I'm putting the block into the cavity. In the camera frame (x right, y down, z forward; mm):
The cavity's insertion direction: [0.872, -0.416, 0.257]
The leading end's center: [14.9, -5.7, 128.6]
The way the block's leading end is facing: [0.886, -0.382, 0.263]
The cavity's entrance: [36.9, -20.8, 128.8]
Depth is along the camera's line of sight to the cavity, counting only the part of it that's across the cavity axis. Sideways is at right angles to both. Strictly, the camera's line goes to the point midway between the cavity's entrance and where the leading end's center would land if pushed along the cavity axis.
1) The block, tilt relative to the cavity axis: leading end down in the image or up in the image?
Down
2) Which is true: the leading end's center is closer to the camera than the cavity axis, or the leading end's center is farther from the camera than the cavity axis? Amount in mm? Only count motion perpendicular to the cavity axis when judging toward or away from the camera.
6.6 mm farther
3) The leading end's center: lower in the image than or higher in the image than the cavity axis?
Lower
